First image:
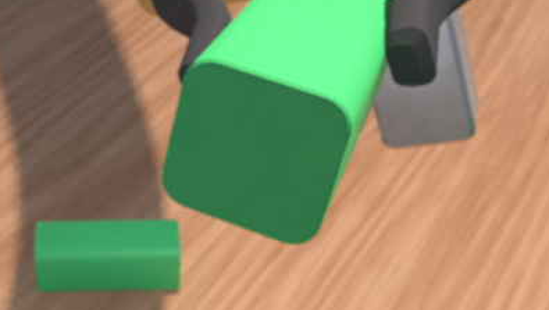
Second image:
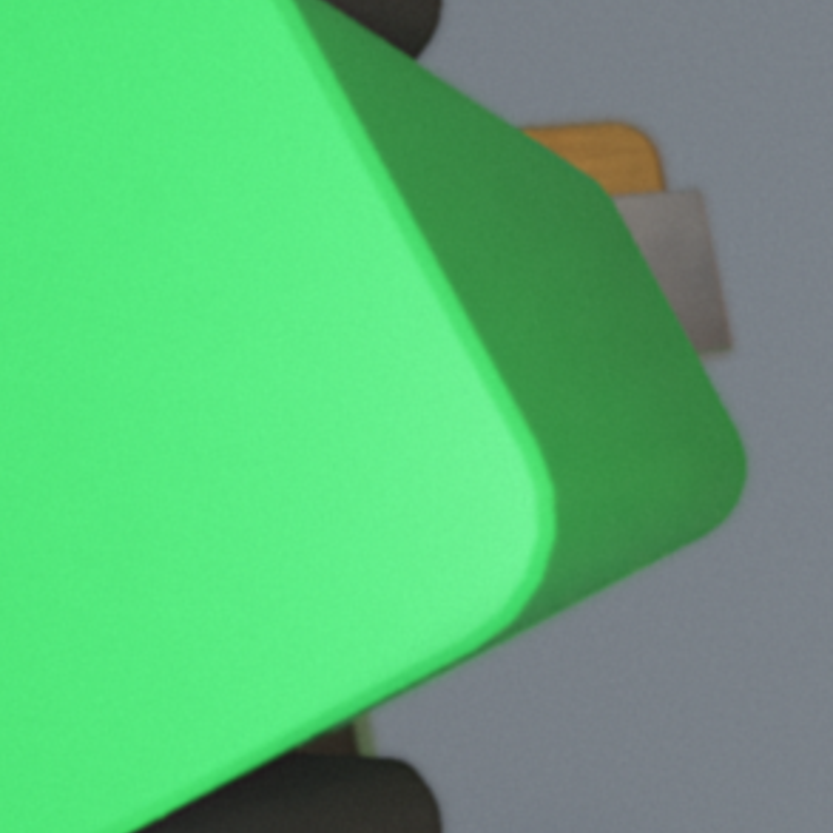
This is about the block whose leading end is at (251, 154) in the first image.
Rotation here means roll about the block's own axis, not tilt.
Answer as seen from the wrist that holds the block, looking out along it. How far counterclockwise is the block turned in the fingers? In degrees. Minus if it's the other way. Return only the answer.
28

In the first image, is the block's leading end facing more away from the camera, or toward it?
toward

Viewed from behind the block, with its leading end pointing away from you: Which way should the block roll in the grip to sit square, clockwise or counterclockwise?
clockwise
